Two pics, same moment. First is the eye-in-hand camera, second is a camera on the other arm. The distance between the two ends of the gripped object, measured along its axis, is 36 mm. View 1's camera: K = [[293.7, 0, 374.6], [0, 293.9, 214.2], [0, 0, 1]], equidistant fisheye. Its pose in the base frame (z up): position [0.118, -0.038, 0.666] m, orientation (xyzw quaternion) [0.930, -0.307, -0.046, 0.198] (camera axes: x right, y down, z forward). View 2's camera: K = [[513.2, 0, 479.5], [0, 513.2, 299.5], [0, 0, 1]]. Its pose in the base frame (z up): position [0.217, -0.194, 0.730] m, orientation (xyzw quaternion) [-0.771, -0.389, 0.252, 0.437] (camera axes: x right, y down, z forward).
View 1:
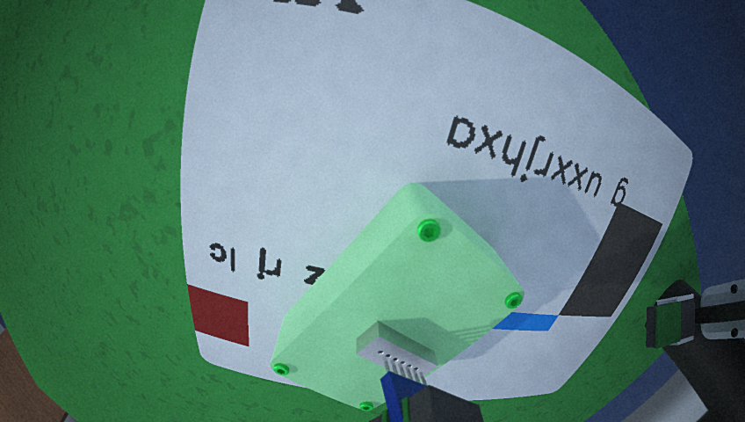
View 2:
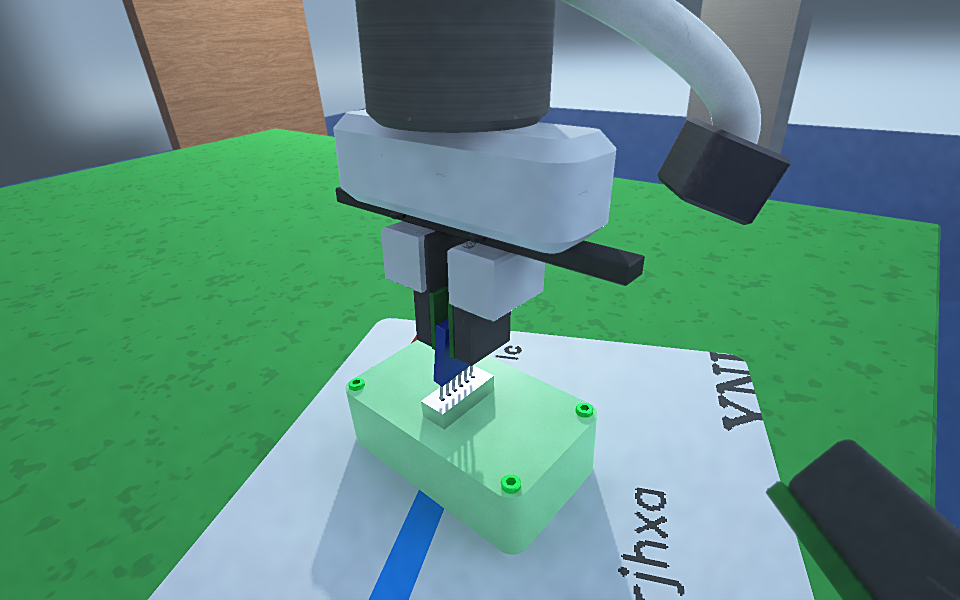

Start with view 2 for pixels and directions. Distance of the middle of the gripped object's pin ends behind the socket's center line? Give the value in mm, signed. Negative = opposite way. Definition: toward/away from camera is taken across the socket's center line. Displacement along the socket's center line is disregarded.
-1.3
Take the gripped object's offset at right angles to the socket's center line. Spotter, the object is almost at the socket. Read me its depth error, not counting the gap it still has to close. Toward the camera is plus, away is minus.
+1.3 mm
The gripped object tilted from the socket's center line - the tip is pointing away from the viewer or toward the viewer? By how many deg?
Away, 8°
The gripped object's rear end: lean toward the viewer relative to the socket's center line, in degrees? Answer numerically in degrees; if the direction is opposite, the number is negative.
8
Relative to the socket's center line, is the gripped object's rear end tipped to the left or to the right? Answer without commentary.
Right
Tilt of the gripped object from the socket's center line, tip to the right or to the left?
Left
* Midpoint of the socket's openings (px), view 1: (399, 361)
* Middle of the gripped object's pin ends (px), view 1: (403, 366)
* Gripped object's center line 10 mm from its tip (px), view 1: (410, 385)
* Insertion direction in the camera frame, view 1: [-0.04, -0.40, 0.92]
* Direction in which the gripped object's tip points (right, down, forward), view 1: [-0.15, -0.26, 0.95]
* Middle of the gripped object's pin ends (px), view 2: (456, 386)
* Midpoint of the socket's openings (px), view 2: (458, 387)
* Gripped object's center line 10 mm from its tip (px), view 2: (457, 368)
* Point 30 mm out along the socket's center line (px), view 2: (452, 324)
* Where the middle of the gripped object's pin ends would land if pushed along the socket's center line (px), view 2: (456, 390)
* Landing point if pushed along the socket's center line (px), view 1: (402, 362)
